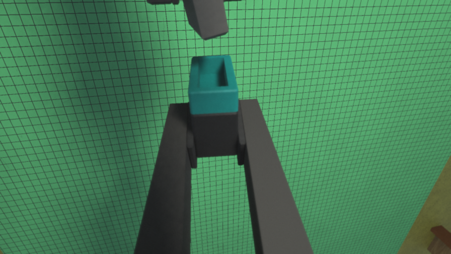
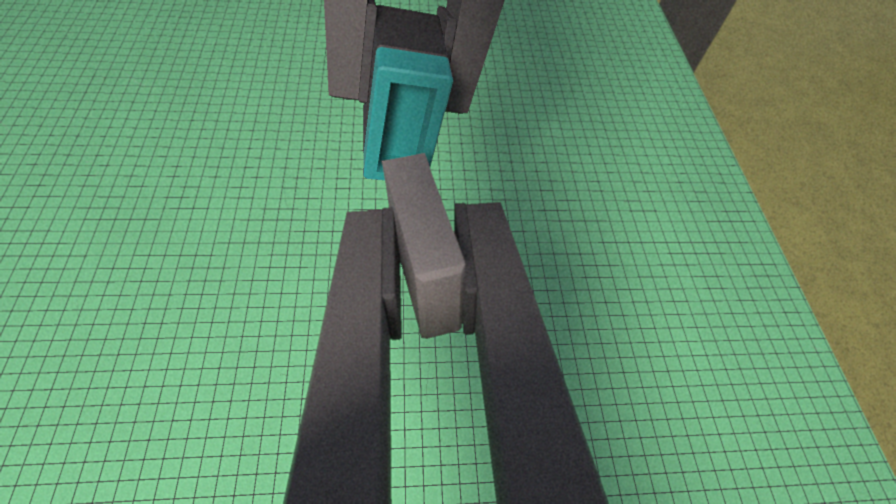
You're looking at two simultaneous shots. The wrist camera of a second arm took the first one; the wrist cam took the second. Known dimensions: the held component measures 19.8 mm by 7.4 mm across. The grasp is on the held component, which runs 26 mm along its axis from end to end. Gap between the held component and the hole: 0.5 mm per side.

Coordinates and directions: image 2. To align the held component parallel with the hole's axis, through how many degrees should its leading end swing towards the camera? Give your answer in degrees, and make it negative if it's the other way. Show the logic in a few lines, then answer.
If it were straight, the held component would be seen about 44° from end-on
It's seen about 47° from end-on
Its rear end leans 47 - 44 = 3° farther from the camera, so its leading end points closer to the camera
Answer: -3
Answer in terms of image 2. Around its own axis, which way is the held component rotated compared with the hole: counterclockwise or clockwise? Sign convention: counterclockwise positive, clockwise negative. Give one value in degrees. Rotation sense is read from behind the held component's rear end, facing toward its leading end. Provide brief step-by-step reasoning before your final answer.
Across its leading end, its midline runs from (391,196) to (420,190)
Matched to the hole, that would run from (391,193) to (420,192)
So it's rolled about 14° counterclockwise
Answer: 14
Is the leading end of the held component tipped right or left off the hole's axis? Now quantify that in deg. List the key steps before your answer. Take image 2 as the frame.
Leading end at (406,193)
20 mm back along its center line: (433,279)
If it were straight, that would be at (413,279)
The difference has a component of 19.4 px right
At about 6.11 px/mm, that's 19.4 / 6.11 = 3.2 mm
Its rear end leans asin(3.2 / 20) = 9° that way, so its leading end points left
Answer: 9 degrees left
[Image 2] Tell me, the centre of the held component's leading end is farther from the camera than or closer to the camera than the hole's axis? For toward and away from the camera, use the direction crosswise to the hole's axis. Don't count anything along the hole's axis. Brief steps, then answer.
Image 2: leading end at (406,193), hole at (404,133)
Image 1: leading end at (207,30), hole at (211,70)
Let g be the gap along the axis, d the offset away from image 2's camera, and s the offset to the right in image 2
s ≈ -0.8 mm
In image 2 it looks 11.0 mm out along the axis: 0.61 g + 0.79 d + 0.01 s = 11.0
In image 1 it looks 11.8 mm out along the axis: 0.91 g + 0.39 d - 0.09 s = 11.8
Solving: g = 10.3 mm, d = 6.0 mm
Answer: farther
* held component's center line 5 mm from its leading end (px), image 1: (203,12)
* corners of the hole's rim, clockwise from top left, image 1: (198,58), (223,57), (228,86), (197,87)
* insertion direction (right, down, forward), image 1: [0.02, 0.80, 0.60]
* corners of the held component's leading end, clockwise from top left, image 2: (386,160), (418,154), (422,221), (395,226)
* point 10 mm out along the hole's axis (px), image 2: (408,168)
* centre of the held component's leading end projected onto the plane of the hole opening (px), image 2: (403,157)
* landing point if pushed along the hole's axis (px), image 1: (209,63)
